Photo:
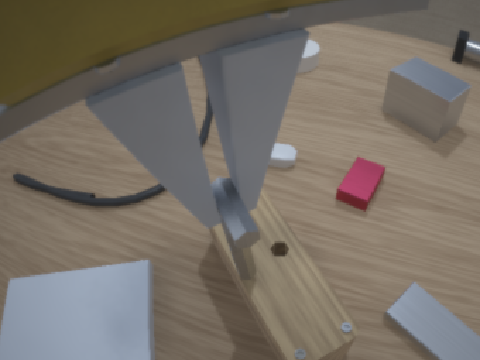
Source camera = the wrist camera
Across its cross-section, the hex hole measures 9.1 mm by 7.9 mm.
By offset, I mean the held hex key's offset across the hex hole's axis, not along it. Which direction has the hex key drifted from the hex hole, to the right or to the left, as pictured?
It has drifted to the left.
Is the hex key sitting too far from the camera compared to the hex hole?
No
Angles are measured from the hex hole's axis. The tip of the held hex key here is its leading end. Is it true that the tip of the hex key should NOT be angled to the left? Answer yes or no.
no
